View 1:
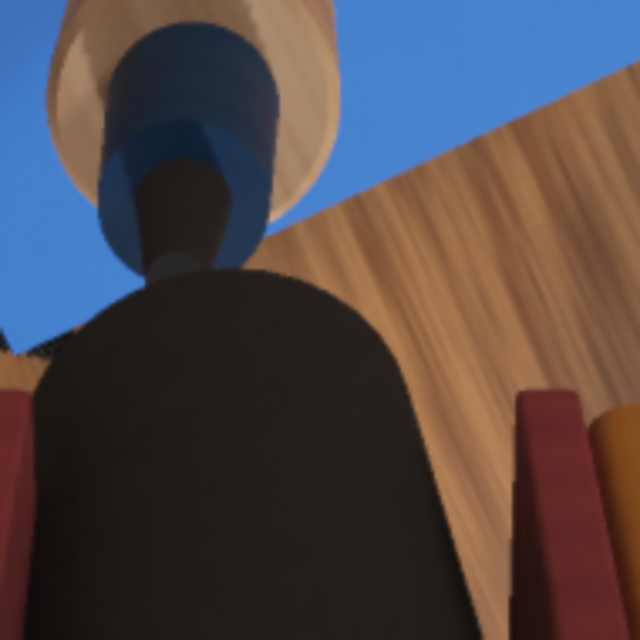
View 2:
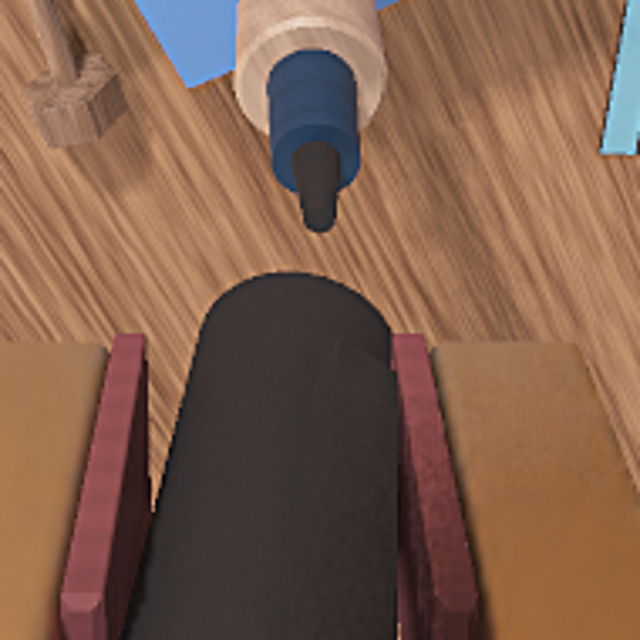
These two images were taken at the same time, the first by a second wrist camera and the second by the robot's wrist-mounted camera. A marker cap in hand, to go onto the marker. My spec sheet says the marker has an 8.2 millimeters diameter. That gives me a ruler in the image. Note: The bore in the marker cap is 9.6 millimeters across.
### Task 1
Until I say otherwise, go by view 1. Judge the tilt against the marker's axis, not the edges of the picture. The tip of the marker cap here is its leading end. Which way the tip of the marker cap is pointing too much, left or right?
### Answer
It points too much to the left.
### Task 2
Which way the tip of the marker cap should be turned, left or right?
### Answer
It should be turned to the right.
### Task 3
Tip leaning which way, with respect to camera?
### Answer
Toward the camera.
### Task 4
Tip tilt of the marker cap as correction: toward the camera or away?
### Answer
As correction, the tip should be tilted 5° away from the camera.
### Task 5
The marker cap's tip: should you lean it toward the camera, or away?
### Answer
away
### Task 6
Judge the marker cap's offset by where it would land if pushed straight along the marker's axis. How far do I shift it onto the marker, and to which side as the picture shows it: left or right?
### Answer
2 mm to the left
